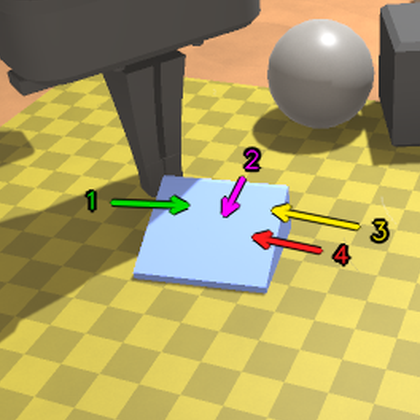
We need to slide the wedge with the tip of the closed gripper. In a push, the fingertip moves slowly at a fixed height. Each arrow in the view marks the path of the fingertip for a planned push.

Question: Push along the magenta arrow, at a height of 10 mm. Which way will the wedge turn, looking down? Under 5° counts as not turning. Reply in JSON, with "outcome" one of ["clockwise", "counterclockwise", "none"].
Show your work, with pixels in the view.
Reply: The push goes from (242, 179) to (225, 213).
In the view, it goes mostly down.
The center of mass is at (217, 229).
The push's line passes through the center of mass.
Pushing down, through the center of mass, slides it with almost no turn.
Answer: {"outcome": "none"}
